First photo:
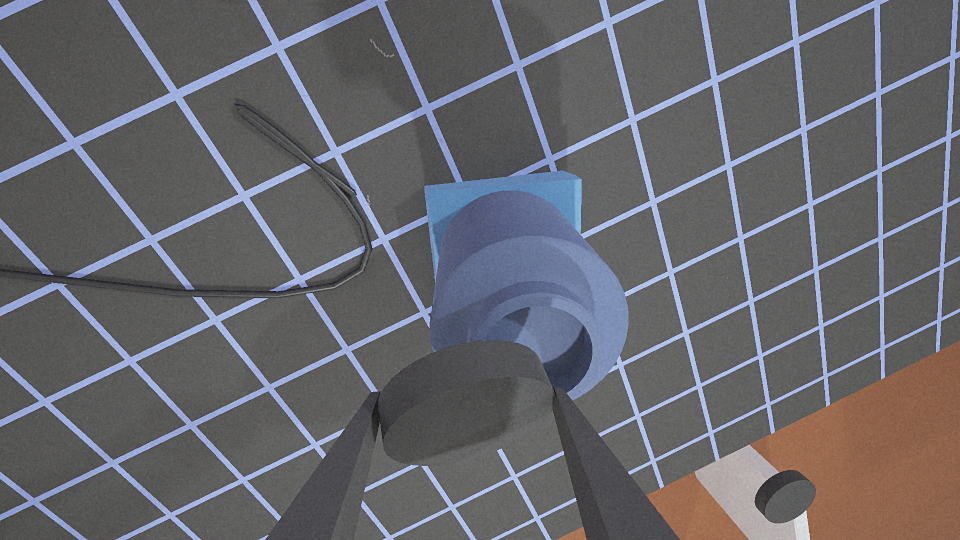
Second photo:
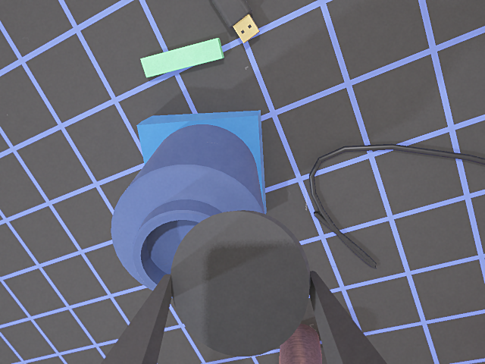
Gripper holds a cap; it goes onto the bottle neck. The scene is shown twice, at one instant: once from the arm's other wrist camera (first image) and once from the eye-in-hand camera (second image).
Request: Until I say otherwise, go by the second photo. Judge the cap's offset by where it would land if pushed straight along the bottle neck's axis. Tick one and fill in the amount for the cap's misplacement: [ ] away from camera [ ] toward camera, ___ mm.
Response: Toward camera, 5.0 mm
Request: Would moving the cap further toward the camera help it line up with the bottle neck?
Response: No
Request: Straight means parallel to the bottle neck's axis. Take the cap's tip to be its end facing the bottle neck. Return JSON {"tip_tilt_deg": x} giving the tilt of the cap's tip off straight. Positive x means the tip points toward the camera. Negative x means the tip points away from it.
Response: {"tip_tilt_deg": -23}
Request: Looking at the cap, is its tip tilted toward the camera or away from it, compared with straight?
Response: away
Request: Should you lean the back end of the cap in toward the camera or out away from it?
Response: away
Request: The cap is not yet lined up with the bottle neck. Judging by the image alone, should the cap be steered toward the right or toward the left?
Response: Toward the left
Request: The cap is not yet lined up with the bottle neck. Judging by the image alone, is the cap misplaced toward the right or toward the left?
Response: Toward the right
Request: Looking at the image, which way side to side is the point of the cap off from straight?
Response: Right
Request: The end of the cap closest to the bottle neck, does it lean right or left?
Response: It leans right.
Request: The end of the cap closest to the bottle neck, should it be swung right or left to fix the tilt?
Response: It should be swung left.
